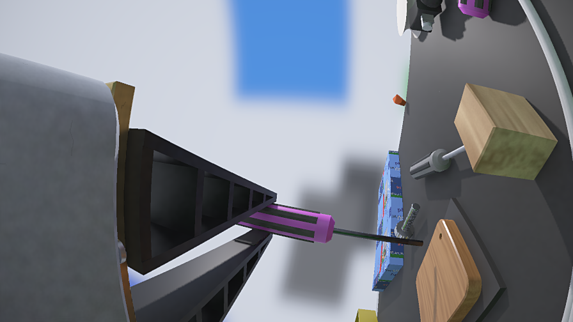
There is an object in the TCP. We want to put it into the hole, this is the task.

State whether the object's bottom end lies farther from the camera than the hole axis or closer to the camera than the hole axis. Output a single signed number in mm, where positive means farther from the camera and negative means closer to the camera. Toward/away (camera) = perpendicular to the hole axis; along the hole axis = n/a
8.8
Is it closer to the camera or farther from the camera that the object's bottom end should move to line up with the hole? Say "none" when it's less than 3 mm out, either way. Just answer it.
Closer
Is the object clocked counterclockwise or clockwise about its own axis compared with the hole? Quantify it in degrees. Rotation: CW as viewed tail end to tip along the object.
Unclear from this view: probably between 30.0° clockwise and 48.0° counterclockwise. A closer look or another angle would help.
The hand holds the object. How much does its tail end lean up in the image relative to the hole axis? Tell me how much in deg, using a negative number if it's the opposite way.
1.9
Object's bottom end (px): (422, 243)
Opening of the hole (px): (440, 236)
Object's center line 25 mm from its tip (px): (384, 238)
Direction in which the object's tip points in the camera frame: [0.96, 0.15, -0.25]
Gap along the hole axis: 8.0 mm
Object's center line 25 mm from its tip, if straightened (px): (383, 240)
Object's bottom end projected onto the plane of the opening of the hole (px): (434, 244)
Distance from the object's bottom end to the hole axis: 10.1 mm
